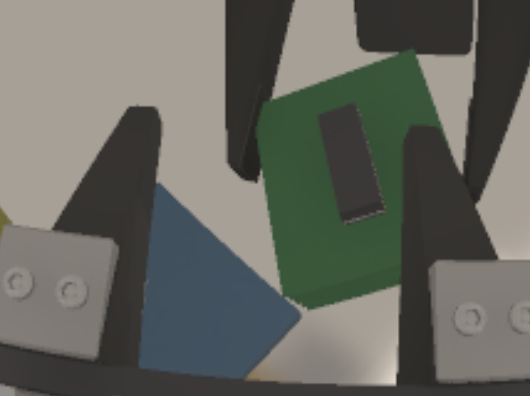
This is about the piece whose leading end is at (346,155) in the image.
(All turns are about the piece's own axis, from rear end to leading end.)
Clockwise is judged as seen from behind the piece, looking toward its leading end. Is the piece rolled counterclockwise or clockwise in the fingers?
Clockwise
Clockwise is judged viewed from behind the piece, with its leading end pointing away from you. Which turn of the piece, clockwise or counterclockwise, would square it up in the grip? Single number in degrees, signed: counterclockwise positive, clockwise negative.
23
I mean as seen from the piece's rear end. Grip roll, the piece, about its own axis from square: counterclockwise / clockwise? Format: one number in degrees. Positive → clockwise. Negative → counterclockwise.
23
